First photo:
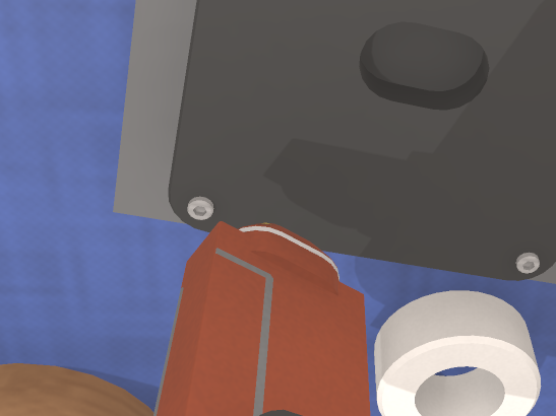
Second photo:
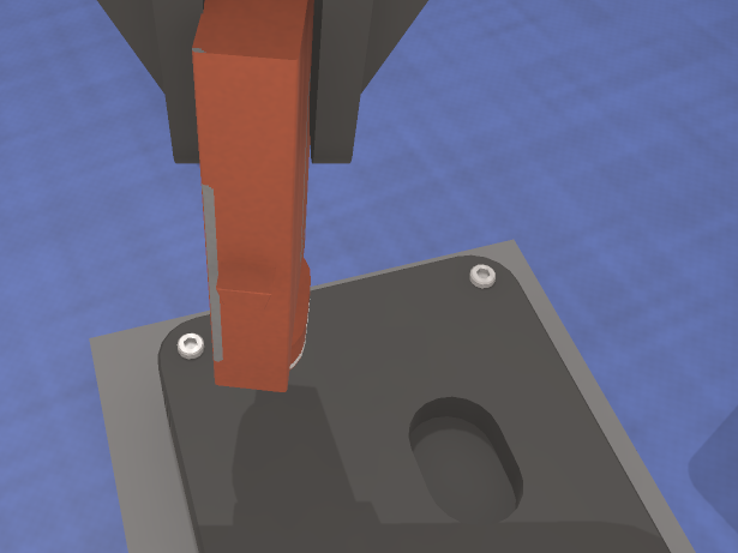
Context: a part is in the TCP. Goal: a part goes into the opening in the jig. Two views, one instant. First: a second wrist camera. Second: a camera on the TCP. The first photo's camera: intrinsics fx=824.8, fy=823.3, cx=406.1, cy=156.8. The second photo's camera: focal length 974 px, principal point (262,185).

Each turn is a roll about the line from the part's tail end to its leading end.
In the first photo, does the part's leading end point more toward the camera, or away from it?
Away
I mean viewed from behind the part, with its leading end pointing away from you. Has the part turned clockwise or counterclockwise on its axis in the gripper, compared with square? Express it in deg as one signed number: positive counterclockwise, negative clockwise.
-7
